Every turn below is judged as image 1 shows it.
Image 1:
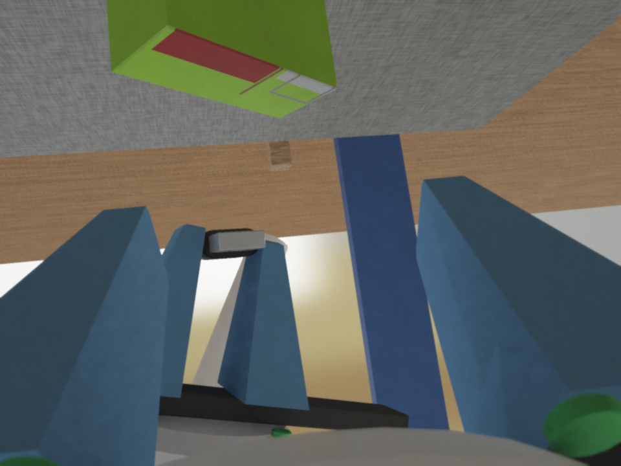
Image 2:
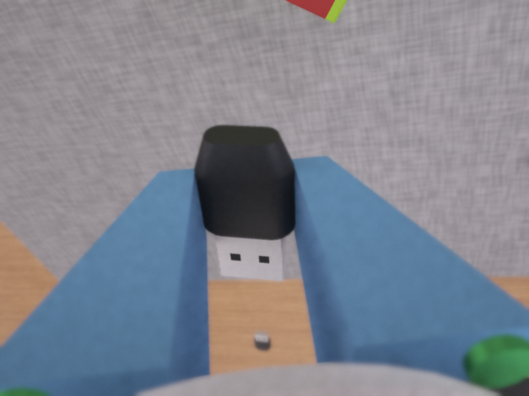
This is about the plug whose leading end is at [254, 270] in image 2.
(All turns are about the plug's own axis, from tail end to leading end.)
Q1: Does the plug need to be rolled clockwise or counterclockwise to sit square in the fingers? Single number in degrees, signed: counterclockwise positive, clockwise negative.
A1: -15
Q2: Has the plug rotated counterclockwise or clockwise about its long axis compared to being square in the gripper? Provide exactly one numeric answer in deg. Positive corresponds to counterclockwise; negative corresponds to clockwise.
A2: 15
